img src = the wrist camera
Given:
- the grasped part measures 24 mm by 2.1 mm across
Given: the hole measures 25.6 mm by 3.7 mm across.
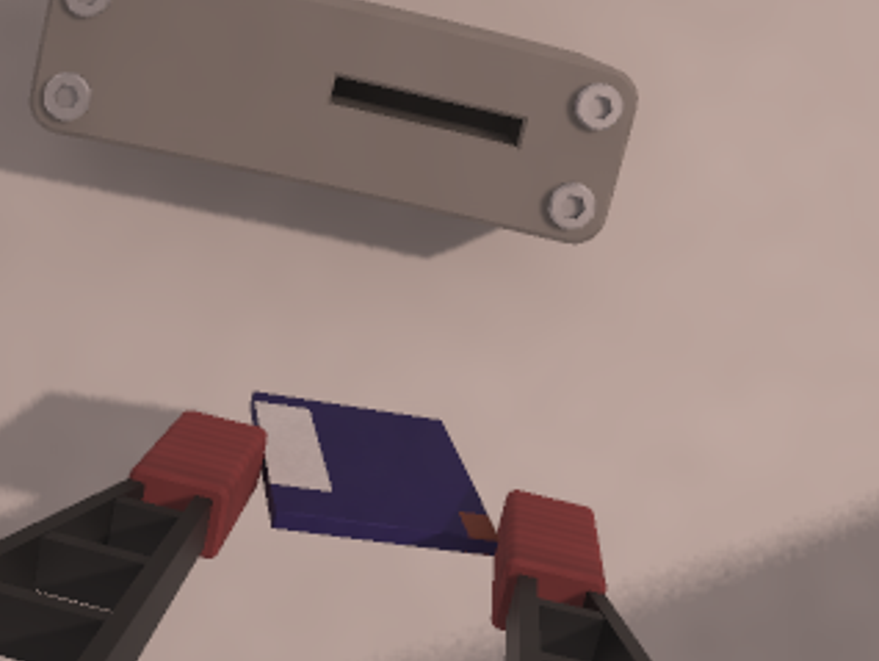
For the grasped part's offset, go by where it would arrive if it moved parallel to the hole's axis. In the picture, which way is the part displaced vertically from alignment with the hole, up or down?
Down
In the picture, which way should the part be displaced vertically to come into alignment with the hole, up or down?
Up
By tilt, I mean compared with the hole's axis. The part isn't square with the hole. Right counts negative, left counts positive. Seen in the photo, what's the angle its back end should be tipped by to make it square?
7°
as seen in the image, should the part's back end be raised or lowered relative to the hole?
it should be raised.
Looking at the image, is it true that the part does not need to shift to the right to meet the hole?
No
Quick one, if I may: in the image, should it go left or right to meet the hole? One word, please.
right
